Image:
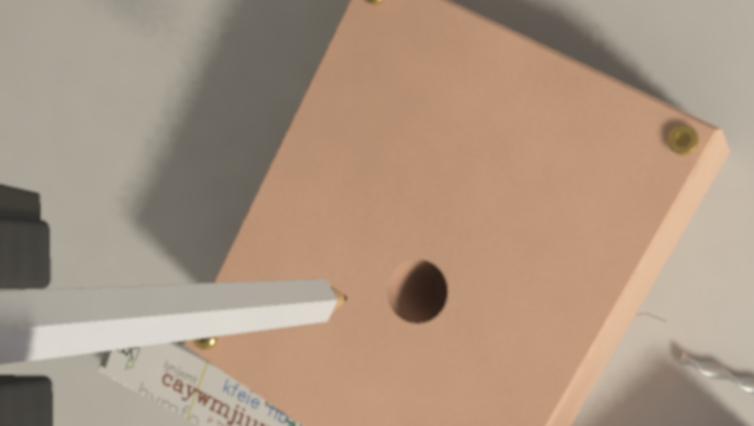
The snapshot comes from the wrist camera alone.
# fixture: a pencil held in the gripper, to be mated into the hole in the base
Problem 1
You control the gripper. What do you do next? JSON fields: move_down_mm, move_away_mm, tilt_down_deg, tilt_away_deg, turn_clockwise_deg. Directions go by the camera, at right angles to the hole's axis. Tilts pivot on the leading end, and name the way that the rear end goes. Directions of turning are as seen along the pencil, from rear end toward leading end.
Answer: {"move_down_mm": -1.1, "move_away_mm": -0.2, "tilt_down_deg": -1, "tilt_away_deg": 0, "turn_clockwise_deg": 0}
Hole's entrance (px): [417, 291]
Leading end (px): [345, 297]
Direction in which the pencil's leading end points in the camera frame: [0.38, -0.03, 0.93]
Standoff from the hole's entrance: 40.7 mm
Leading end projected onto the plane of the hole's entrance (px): [416, 296]
